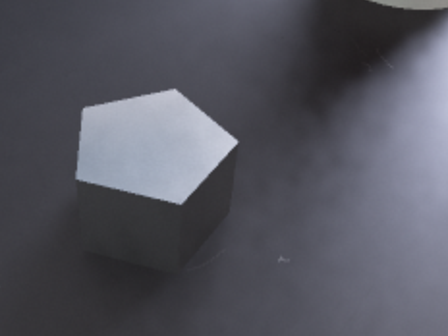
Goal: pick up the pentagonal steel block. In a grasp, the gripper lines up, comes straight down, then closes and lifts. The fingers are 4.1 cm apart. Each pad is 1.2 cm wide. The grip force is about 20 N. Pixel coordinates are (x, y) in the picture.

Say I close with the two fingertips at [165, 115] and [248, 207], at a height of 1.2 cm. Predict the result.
It's held firmly, and lifts cleanly.
